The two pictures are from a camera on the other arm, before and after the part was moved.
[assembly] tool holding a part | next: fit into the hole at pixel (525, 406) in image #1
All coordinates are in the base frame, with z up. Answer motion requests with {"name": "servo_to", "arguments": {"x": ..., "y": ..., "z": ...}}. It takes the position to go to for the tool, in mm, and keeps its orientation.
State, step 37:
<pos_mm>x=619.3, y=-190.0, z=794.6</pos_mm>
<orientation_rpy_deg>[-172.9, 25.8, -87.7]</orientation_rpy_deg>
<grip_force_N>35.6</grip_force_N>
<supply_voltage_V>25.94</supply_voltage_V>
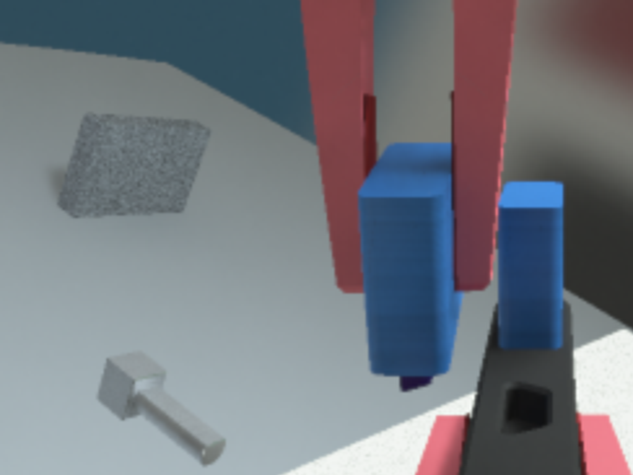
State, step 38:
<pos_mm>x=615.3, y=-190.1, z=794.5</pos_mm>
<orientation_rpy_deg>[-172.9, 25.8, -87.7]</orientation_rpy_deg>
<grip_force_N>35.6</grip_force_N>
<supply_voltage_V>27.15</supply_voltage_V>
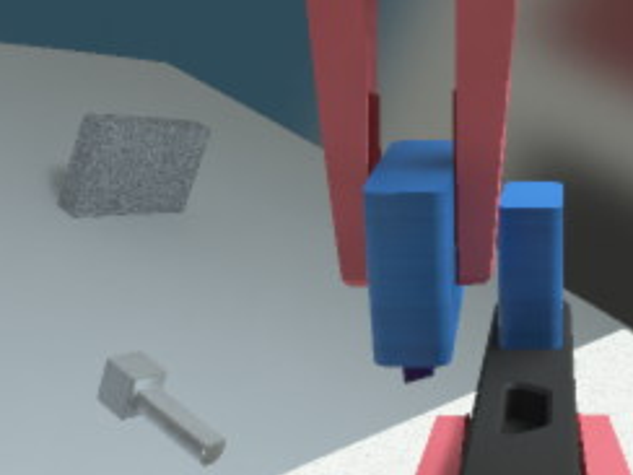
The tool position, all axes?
x=615.3, y=-190.1, z=794.5
